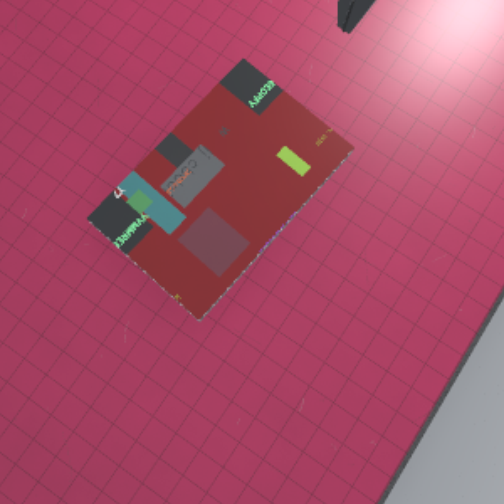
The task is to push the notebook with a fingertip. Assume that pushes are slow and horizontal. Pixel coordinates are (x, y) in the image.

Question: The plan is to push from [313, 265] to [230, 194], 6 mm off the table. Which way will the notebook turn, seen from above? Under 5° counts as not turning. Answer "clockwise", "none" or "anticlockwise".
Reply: none
